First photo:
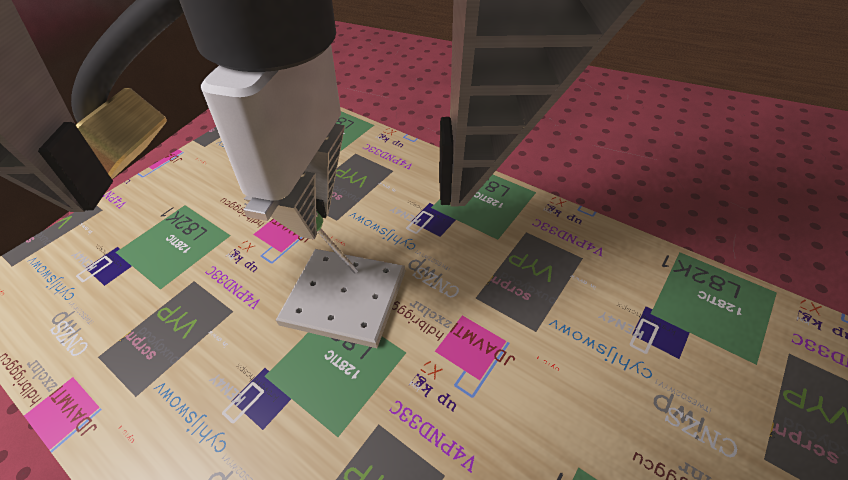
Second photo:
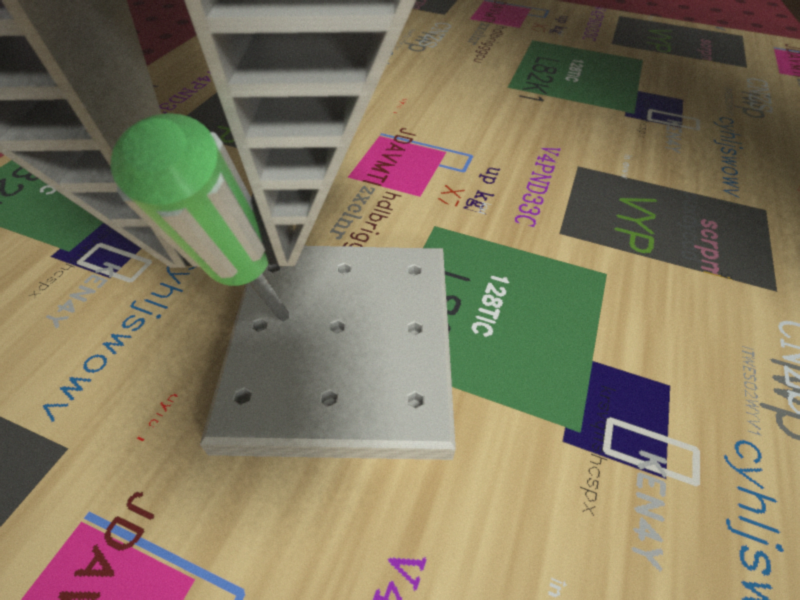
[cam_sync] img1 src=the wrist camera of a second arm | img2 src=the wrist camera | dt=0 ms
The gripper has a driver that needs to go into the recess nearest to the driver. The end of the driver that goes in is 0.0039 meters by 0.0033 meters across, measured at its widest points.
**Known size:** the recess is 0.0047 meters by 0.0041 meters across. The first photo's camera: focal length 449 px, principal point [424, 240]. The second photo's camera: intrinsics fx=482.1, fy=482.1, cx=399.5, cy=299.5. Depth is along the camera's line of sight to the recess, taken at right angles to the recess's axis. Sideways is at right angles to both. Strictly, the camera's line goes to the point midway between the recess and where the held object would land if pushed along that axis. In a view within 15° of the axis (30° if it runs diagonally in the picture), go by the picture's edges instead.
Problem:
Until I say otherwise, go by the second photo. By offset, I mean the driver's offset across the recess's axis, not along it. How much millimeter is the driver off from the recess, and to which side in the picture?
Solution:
7.5 mm to the right
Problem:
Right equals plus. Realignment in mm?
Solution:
-7.5 mm
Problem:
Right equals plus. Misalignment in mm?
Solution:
7.5 mm
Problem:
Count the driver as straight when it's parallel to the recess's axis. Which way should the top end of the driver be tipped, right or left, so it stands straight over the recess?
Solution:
It should be tipped right.
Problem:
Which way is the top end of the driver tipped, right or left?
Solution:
It's tipped left.
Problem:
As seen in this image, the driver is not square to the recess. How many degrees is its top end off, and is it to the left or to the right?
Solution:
7.2 degrees, to the left
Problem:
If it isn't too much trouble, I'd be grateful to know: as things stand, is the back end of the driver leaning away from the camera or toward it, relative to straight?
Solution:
Toward
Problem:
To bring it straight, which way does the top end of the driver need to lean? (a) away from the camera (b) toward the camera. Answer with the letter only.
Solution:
a
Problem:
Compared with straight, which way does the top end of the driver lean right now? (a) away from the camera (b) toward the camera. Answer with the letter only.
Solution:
b
